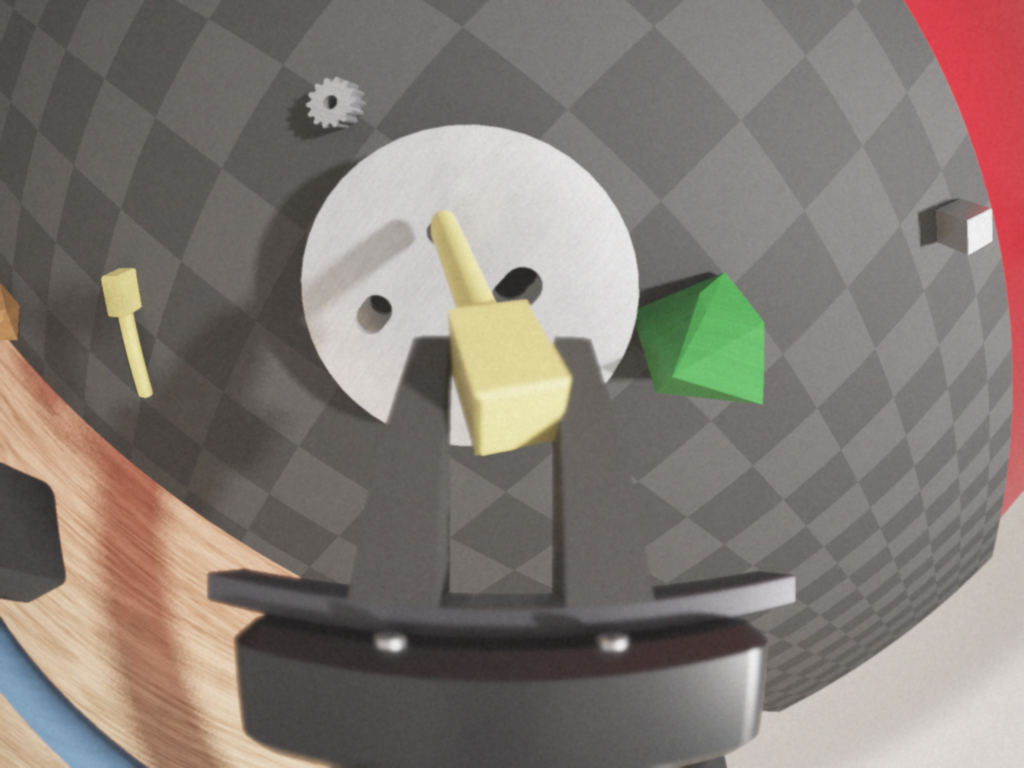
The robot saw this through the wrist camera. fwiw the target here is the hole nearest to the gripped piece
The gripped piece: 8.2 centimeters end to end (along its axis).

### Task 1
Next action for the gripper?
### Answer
Tilt the gripped piece's rear end 15.6° left and 14.9° toward the top of the picture, pivoting on its leading end. Roll it 40.9° clockwise, as seen from its rear end. Shift the gripped piece 3.1 mm left and 3.4 mm toward the bottom of the picture. Then guide it straight in.
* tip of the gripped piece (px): (443, 226)
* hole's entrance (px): (440, 229)
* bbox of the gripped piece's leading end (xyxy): [430, 210, 455, 242]
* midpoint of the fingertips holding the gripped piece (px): (502, 341)
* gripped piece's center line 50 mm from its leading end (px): (478, 315)
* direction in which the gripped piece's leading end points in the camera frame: [-0.28, -0.67, 0.69]
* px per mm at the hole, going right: 2.8
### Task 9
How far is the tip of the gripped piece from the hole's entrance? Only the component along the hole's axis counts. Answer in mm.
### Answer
Hard to tell when looking along the axis: roughly 9 to 25 mm. A look from the side would help.
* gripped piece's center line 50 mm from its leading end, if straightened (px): (411, 265)
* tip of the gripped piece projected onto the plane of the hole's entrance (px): (449, 219)
